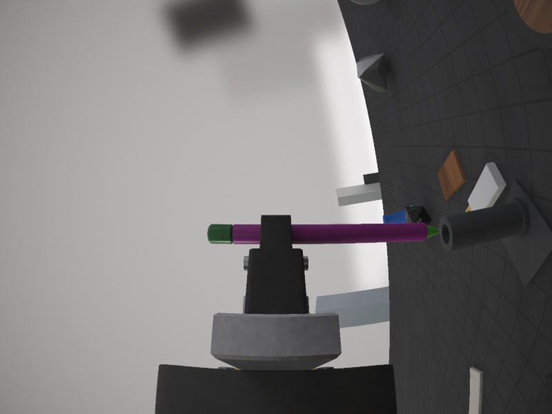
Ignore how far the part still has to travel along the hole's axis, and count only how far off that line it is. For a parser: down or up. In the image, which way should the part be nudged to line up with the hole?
down
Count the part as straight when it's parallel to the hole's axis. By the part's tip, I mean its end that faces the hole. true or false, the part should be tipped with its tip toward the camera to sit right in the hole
true
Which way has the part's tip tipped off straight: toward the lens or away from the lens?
Away from the lens, by 14°.
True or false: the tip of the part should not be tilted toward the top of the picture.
False
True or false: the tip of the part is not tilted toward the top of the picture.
True
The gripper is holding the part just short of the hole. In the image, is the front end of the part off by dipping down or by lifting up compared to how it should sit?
down
